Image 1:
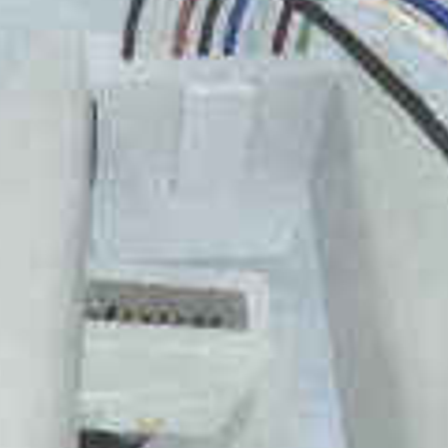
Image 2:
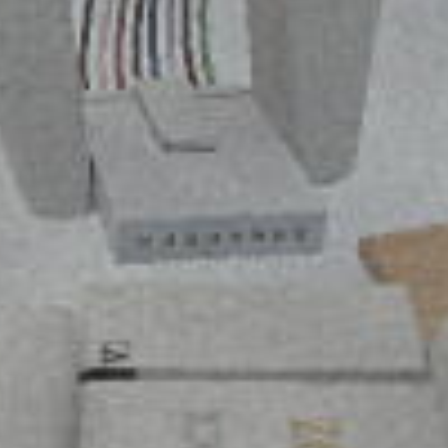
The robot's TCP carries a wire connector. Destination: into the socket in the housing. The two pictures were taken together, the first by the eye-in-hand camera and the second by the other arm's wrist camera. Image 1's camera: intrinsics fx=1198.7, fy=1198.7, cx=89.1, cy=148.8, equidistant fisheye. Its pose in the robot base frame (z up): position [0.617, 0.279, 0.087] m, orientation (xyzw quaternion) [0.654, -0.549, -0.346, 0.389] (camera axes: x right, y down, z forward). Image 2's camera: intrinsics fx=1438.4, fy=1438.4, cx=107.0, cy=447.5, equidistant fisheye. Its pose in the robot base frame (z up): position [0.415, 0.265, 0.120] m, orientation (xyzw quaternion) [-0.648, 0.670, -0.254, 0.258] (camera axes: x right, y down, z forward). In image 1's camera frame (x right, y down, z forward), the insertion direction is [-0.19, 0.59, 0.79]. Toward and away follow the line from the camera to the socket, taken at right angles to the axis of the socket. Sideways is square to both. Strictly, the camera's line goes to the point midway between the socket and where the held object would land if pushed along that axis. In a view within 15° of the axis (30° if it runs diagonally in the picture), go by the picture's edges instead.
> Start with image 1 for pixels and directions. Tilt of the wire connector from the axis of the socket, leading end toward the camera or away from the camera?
Away
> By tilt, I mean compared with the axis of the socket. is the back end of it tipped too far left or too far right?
left
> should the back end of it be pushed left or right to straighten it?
right
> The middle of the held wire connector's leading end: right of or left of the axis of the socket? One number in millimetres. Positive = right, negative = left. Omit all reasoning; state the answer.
-0.2
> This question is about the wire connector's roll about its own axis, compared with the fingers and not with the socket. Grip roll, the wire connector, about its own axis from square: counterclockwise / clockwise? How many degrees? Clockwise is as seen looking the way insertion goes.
5° counterclockwise
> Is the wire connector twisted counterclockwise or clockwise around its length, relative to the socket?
Counterclockwise
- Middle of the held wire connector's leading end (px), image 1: (191, 240)
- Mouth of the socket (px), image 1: (161, 304)
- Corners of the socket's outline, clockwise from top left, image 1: (72, 277), (245, 290), (249, 331), (72, 318)
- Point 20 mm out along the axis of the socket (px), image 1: (211, 202)
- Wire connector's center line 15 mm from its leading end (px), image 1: (203, 148)
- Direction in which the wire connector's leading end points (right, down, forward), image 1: [0.00, 0.60, 0.80]
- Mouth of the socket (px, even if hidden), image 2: (242, 337)
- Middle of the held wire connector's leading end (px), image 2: (224, 238)
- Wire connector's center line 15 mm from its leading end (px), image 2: (185, 163)
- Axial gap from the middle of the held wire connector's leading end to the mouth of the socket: 14.5 mm
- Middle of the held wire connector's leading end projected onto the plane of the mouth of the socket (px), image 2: (235, 329)
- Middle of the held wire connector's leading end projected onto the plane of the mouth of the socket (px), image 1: (156, 310)
